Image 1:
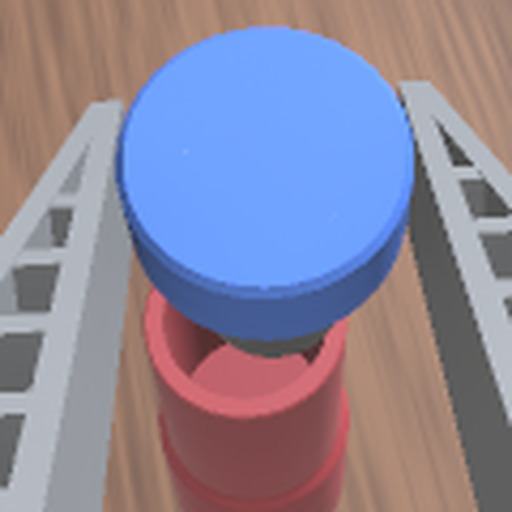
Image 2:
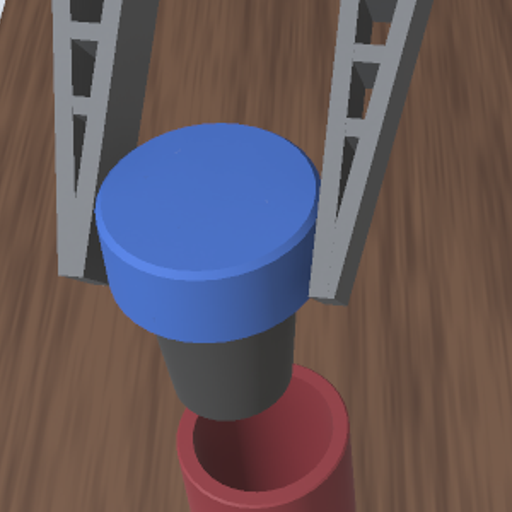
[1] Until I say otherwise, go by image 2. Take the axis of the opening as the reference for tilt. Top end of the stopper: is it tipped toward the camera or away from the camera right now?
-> away
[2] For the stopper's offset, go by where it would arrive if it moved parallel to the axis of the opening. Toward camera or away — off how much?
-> 3.1 mm away from the camera.
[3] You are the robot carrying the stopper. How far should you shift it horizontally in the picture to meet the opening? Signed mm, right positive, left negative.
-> +3.7 mm
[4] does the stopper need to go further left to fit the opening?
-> no
